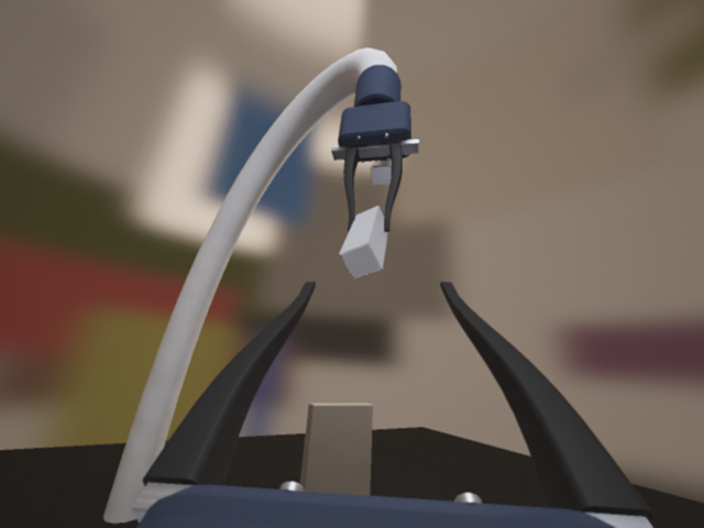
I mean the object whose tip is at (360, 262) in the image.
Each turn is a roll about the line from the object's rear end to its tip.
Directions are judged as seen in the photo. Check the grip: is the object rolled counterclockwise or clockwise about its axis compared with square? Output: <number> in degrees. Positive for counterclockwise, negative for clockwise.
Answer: +22
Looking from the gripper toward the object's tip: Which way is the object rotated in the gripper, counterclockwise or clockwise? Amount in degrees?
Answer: clockwise, 22 degrees
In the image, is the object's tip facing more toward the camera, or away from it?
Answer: toward
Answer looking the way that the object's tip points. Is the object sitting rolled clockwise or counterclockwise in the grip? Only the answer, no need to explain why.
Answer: clockwise
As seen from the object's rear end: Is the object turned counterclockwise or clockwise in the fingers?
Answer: clockwise
